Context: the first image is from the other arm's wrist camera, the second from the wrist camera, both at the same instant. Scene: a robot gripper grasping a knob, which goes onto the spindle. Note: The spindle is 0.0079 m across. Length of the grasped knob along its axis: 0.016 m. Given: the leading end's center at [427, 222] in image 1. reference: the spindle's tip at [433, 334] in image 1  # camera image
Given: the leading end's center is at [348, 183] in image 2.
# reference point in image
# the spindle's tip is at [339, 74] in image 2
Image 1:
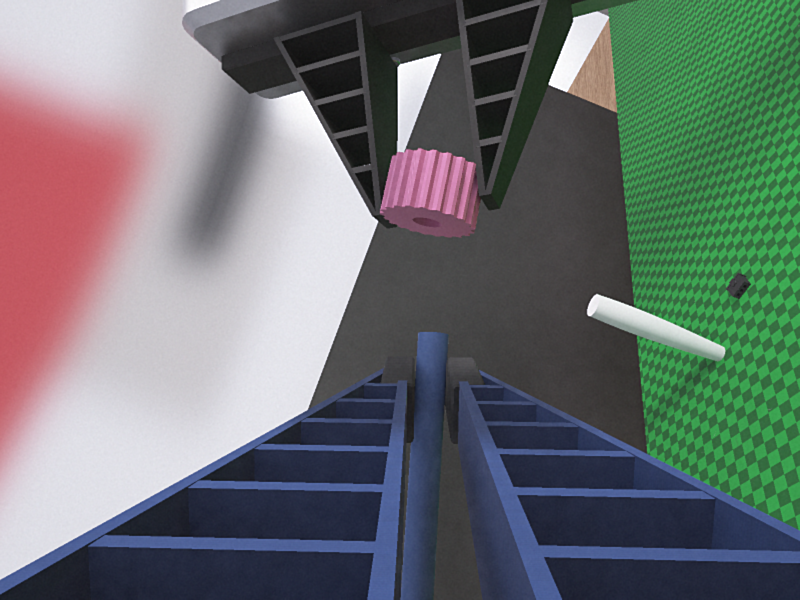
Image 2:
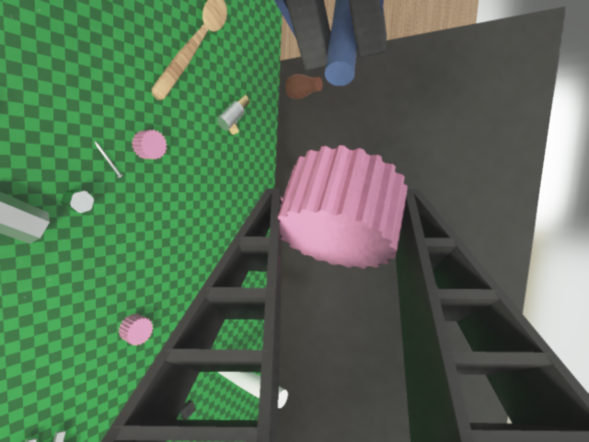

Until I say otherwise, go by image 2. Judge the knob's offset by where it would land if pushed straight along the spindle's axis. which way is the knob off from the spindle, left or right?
right
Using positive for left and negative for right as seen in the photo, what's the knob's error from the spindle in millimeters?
-5 mm
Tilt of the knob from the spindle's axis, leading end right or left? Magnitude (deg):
right, 8.1 degrees
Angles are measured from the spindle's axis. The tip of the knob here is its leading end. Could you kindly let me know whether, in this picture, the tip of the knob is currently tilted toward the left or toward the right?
The tip is tilted toward the right.
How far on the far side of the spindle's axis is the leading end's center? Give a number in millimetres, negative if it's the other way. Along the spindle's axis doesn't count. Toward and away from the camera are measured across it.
4
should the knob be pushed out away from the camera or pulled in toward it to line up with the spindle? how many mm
pulled in toward the camera, 4 mm
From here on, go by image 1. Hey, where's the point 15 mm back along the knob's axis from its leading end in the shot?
[437, 171]
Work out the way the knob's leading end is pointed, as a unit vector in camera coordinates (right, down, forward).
[-0.20, 0.97, -0.14]
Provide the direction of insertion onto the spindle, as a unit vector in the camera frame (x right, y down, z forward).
[-0.07, 0.98, -0.19]
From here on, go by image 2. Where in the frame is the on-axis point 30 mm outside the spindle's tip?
[328, 165]
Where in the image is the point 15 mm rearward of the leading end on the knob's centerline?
[333, 239]
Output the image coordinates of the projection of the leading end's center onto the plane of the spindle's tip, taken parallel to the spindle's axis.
[356, 87]
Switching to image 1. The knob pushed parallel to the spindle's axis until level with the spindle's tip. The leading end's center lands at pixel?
[419, 335]
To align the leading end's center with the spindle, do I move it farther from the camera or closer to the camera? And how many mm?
closer, 5 mm
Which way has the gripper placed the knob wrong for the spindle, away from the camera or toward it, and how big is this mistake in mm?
Away from the camera, 5 mm.
